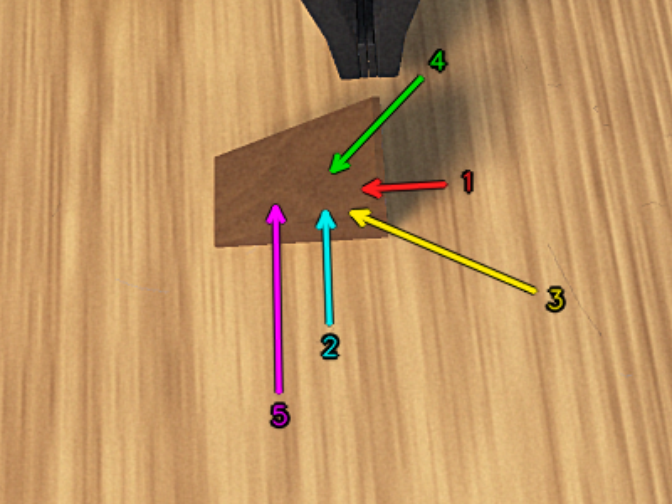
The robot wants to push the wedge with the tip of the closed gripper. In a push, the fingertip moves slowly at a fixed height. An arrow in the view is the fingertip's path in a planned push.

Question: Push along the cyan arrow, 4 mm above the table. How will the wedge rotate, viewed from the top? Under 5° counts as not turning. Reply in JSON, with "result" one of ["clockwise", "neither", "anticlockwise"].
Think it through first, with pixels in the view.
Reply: The push goes from (329, 323) to (325, 213).
In the view, it goes mostly up.
The center of mass is at (320, 183). Projected to the push's height, it's at (323, 192).
The push's line passes through the center of mass.
Pushing up, through the center of mass, slides it with almost no turn.
Answer: {"result": "neither"}
